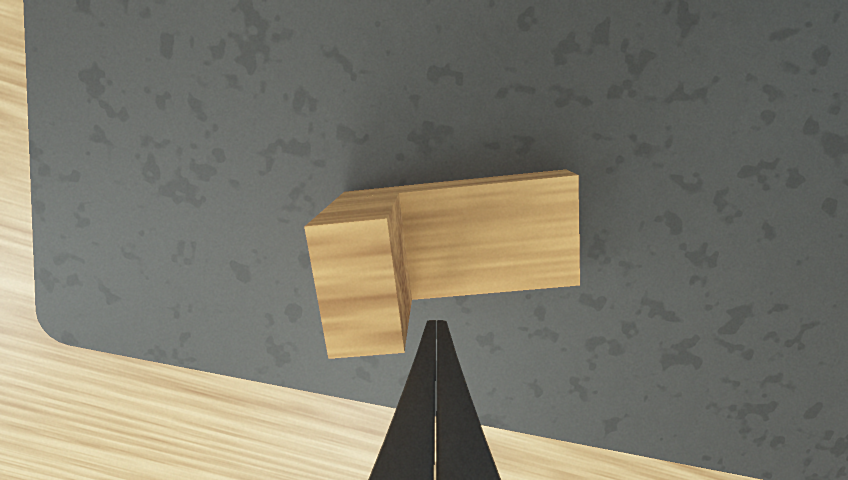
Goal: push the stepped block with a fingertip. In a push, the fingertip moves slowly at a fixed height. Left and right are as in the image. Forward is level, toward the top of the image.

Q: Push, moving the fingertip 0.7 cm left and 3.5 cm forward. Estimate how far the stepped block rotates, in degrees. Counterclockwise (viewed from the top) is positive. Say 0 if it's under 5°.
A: 0

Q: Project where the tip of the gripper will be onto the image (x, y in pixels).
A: (408, 204)

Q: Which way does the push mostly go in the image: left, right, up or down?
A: up

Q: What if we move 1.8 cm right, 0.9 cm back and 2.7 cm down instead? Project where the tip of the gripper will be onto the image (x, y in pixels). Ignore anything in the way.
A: (490, 318)

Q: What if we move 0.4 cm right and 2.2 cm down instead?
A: (450, 297)
